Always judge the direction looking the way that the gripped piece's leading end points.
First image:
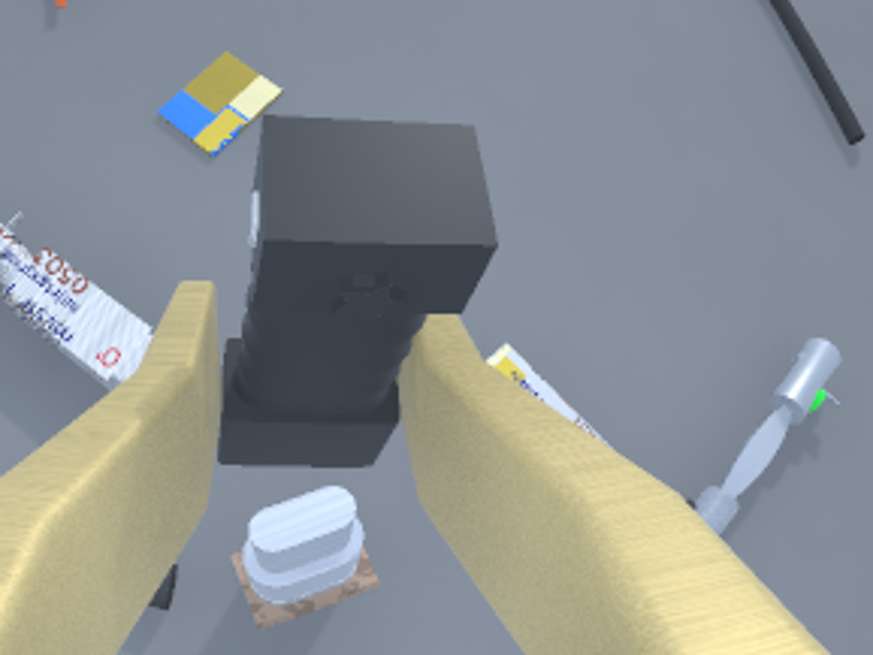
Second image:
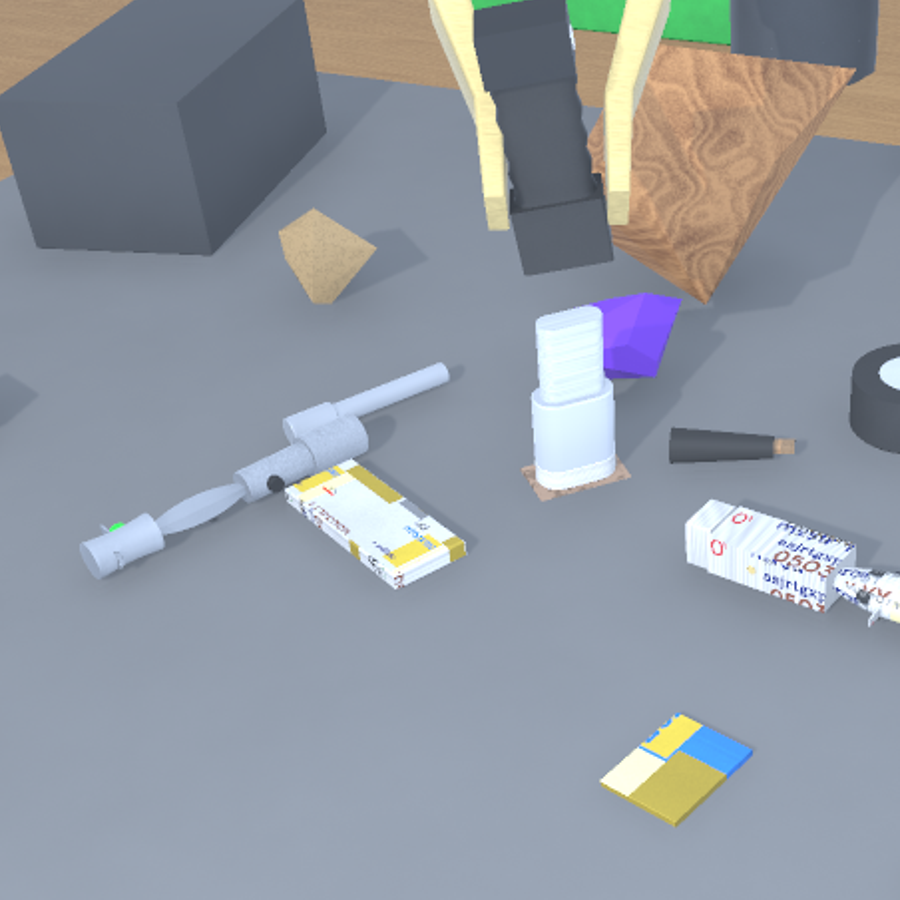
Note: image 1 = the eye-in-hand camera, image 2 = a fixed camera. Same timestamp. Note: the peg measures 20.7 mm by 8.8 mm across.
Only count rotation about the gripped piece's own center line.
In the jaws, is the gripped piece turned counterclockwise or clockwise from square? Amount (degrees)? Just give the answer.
counterclockwise, 0.2 degrees
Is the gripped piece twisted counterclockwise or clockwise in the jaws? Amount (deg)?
counterclockwise, 0.2 degrees
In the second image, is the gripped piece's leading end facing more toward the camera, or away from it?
away
